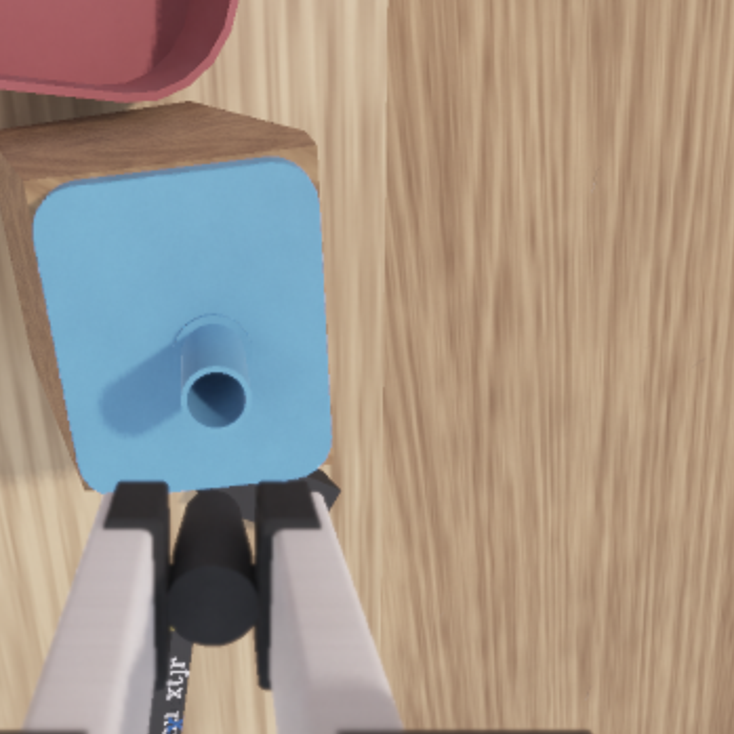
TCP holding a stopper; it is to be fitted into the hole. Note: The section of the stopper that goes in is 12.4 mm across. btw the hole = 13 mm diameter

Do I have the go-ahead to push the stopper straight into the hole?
Not yet. Tilt the stopper's back end 2.8° further from the camera, pivoting on its tip. Move the stopper 2.1 mm to the right and 2.4 mm further from the camera. Then slide it straight in.
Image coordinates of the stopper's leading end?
[212, 516]
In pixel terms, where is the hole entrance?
[216, 400]
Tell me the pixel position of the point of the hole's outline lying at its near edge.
[214, 372]
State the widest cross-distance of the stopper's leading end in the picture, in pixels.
57 px
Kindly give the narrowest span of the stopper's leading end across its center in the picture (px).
51 px
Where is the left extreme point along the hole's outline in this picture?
[186, 402]
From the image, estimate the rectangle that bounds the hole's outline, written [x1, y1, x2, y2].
[186, 372, 245, 428]
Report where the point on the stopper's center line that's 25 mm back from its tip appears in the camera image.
[212, 590]
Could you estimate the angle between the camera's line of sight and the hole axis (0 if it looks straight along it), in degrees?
21.2°
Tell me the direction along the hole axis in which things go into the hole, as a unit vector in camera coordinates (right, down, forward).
[-0.02, -0.51, 0.86]
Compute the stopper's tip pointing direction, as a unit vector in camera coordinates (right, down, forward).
[0.00, -0.46, 0.89]
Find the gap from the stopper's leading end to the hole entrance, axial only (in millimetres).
58.6 mm
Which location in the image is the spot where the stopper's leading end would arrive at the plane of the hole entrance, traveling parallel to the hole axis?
[206, 390]
